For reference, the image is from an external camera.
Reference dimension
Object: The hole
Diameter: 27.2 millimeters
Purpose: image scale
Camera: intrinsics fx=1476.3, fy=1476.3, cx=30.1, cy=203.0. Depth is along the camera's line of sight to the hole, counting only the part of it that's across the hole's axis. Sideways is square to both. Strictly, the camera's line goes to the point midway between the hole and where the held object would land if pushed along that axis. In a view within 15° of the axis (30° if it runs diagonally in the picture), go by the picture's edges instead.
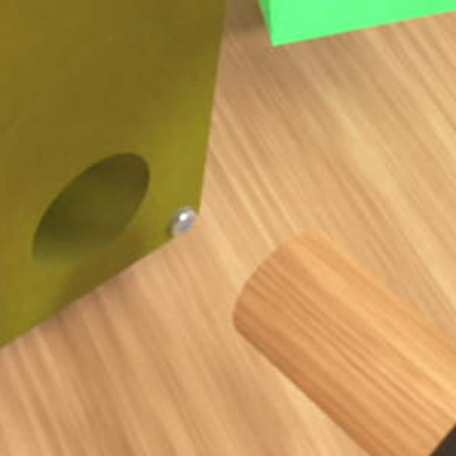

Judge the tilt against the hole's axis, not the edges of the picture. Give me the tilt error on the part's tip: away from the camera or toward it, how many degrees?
Away from the camera, 4.2°
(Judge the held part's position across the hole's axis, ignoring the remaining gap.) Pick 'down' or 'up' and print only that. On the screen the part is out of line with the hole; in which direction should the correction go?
down
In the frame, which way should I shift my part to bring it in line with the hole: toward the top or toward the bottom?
bottom
